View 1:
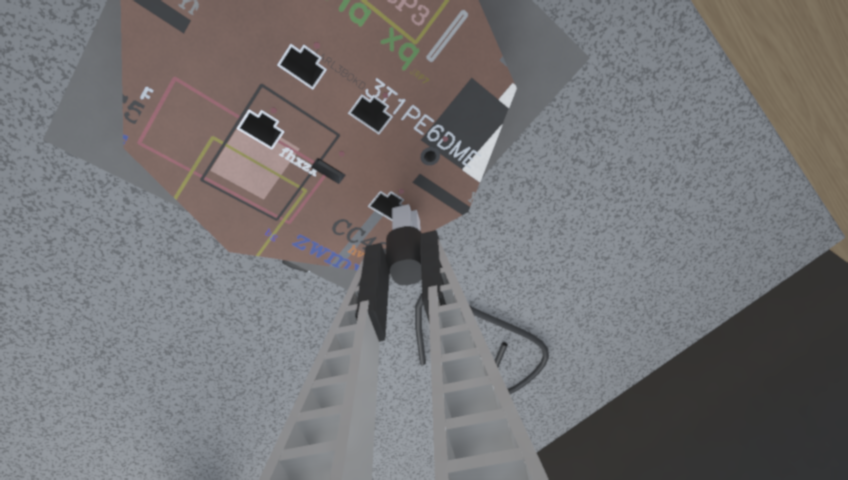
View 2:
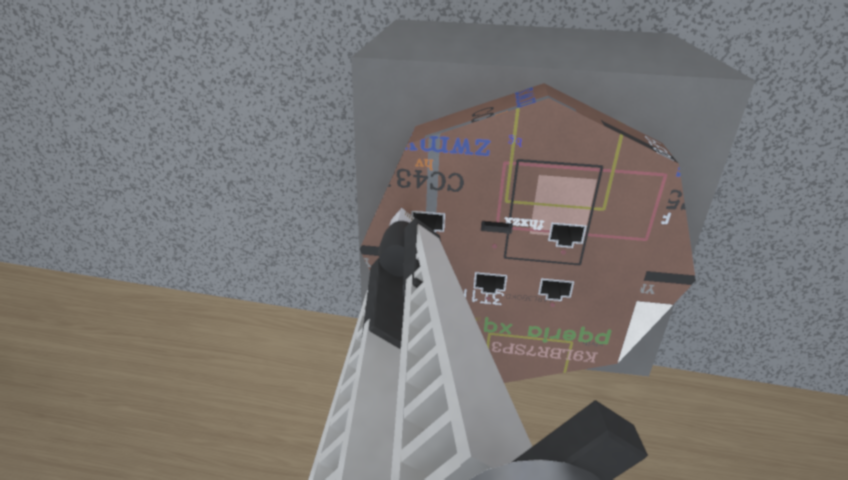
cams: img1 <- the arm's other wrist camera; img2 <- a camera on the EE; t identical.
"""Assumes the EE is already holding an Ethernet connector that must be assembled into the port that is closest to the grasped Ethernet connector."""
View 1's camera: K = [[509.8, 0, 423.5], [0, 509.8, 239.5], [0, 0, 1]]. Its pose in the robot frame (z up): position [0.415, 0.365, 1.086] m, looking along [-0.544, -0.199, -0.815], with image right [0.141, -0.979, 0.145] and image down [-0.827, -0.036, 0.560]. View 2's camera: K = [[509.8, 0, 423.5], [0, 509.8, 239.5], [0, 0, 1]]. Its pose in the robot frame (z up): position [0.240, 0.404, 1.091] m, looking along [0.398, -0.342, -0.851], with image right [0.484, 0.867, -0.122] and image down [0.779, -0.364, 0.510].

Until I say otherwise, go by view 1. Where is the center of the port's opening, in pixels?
[387, 207]
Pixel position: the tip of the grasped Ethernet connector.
[404, 217]
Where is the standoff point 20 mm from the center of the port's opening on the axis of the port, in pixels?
[392, 235]
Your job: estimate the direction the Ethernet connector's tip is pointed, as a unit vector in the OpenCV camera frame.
[-0.05, -0.61, 0.79]
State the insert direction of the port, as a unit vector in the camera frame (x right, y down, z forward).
[-0.15, -0.56, 0.82]
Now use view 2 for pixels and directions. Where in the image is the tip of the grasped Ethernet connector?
[408, 222]
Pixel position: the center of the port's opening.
[428, 221]
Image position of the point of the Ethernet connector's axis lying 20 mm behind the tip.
[402, 244]
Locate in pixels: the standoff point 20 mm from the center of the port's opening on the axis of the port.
[421, 247]
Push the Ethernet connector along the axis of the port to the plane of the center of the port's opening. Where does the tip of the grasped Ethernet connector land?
[408, 220]
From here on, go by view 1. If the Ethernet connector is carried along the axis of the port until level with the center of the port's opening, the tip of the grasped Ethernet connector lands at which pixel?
[404, 215]
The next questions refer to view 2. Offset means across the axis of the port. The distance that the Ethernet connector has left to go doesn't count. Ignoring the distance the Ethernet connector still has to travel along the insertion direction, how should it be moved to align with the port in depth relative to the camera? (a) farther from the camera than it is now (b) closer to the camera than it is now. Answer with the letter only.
b
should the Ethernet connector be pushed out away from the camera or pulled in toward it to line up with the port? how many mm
pulled in toward the camera, 2 mm
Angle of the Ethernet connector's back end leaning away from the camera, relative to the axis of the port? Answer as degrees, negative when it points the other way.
-6.0
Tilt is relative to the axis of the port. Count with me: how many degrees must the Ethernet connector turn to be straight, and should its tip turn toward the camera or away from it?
6.0 degrees, toward the camera.
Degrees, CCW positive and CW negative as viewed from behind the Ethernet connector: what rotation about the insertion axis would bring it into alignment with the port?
36.8°
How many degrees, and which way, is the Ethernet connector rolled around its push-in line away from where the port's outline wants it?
36.8° clockwise.
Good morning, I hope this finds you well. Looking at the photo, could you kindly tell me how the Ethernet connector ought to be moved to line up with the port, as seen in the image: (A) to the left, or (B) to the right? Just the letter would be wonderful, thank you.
B
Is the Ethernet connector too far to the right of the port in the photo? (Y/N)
N
